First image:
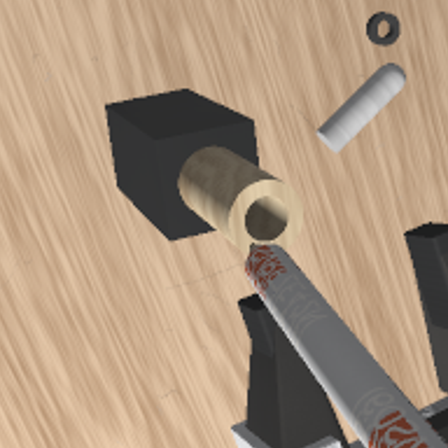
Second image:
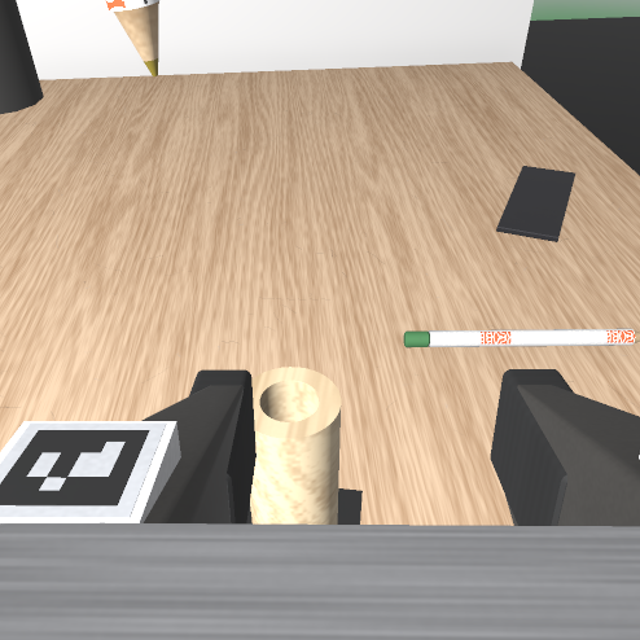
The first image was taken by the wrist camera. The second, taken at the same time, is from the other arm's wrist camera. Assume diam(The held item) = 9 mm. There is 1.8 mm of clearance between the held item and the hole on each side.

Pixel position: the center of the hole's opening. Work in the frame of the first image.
(266, 219)

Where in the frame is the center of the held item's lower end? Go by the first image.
(252, 245)

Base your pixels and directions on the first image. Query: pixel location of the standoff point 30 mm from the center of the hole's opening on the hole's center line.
(311, 250)

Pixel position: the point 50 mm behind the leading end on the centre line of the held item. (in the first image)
(334, 355)

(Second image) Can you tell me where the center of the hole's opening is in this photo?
(289, 400)

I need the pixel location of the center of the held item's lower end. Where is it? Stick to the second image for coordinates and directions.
(155, 75)

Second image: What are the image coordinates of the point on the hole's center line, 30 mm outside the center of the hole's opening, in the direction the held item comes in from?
(284, 278)

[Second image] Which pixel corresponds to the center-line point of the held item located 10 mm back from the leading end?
(137, 10)

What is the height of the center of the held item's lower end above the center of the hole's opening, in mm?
59.1 mm

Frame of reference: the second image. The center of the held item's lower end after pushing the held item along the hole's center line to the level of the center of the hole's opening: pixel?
(199, 344)

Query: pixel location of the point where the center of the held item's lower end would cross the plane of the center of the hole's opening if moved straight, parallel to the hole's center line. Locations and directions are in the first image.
(172, 181)

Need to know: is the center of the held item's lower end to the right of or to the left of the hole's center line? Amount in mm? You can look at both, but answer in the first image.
Left, 24.6 mm

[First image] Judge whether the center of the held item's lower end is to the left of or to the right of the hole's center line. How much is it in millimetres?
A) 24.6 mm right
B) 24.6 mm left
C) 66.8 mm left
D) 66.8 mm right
B

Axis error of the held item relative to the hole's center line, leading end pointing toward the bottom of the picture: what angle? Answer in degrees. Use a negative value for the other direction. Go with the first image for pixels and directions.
-4

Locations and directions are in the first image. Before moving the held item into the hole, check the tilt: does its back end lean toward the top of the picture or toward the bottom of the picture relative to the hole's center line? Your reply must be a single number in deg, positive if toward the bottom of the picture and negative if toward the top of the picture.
4

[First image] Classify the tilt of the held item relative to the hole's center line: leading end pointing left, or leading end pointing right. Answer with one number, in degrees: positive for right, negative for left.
6

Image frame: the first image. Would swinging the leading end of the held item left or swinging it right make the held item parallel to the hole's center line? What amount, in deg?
Left, 6°

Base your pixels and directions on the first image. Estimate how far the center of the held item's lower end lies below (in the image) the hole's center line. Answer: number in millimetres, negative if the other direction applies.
-14.6

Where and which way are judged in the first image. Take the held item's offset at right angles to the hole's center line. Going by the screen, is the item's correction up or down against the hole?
The correction is down on the screen.

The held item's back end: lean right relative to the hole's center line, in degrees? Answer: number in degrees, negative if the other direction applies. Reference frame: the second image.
-7

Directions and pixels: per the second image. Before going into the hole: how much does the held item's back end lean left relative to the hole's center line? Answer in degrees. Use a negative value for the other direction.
7

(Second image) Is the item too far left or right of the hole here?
left

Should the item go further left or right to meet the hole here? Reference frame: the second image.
right
